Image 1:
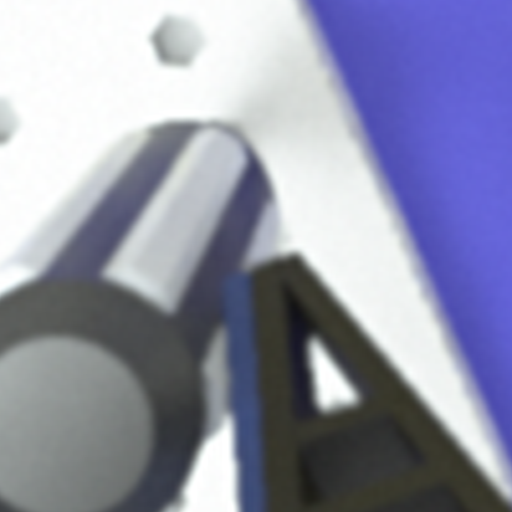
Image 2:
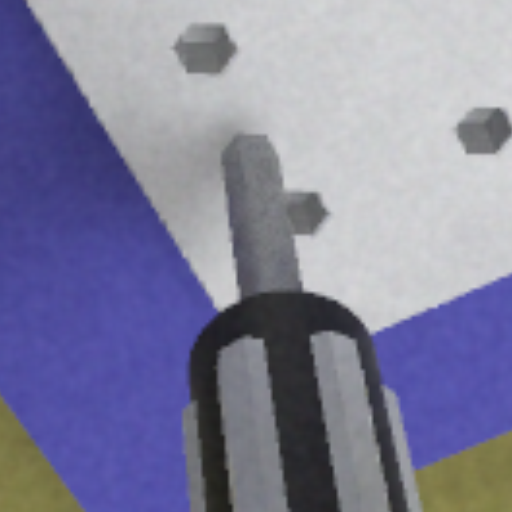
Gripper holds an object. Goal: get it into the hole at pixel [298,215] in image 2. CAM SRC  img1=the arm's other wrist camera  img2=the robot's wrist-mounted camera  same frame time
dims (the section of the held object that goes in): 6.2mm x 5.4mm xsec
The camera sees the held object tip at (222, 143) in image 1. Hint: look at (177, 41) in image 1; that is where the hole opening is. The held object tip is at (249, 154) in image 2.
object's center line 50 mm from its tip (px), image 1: (169, 237)
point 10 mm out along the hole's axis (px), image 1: (166, 52)
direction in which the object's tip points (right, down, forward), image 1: [0.12, -0.08, 0.99]
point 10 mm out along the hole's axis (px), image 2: (307, 265)
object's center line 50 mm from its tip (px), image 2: (295, 447)
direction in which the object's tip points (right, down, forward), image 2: [-0.12, -0.59, 0.80]
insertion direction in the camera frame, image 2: [-0.12, -0.59, 0.80]
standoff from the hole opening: 3.7 mm
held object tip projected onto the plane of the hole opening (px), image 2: (246, 136)
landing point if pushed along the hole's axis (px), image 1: (226, 138)
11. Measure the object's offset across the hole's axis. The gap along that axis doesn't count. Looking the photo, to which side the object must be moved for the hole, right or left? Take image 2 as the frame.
Right
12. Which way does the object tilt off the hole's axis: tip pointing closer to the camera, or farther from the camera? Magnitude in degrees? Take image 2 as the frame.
0°
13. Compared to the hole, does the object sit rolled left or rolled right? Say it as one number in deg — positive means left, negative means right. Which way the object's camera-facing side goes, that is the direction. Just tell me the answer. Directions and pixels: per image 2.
-1
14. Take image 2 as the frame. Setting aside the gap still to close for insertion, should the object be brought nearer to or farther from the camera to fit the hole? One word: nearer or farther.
farther
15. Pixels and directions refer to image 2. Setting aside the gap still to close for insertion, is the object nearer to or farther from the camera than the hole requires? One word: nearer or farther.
nearer
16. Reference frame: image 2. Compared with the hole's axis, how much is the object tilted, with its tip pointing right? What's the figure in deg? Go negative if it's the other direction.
0
